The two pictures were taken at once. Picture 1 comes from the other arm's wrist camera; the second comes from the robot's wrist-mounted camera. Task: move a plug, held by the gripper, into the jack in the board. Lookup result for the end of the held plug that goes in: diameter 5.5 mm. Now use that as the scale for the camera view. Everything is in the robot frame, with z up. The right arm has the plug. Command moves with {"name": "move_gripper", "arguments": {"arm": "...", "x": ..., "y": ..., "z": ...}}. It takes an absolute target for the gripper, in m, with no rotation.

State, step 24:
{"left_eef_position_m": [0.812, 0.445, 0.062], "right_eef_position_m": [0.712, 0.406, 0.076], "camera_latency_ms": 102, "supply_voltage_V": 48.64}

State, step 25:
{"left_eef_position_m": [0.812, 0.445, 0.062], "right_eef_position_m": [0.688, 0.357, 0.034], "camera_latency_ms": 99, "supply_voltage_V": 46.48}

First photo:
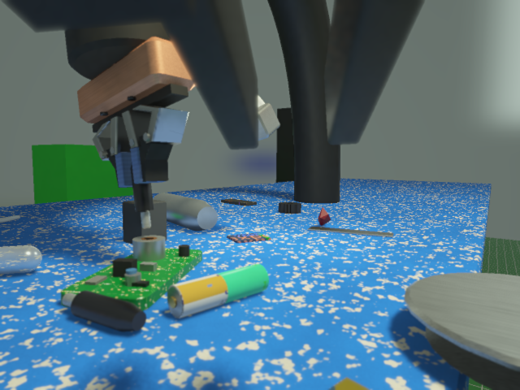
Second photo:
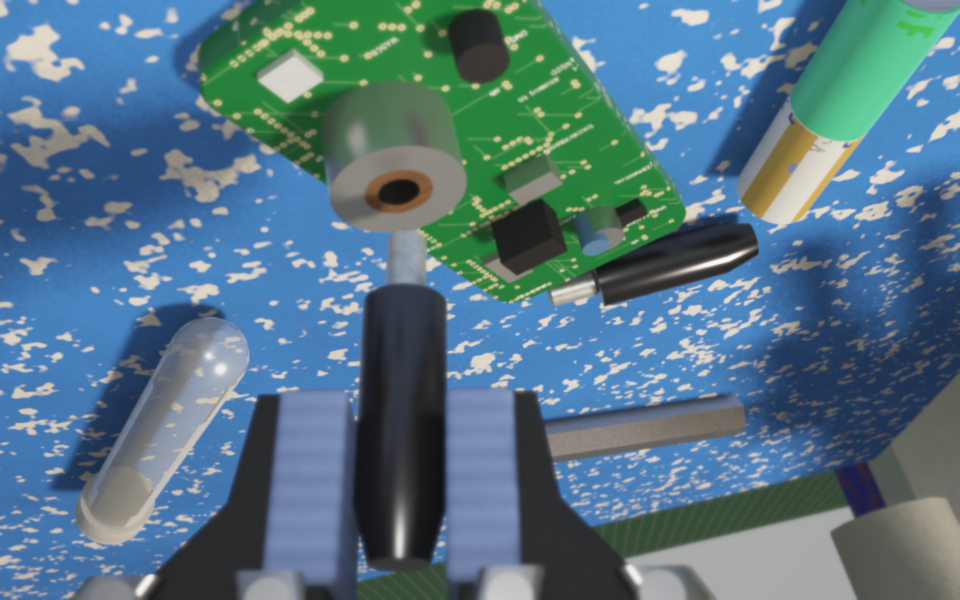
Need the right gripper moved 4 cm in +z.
{"name": "move_gripper", "arguments": {"arm": "right", "x": 0.688, "y": 0.357, "z": 0.074}}
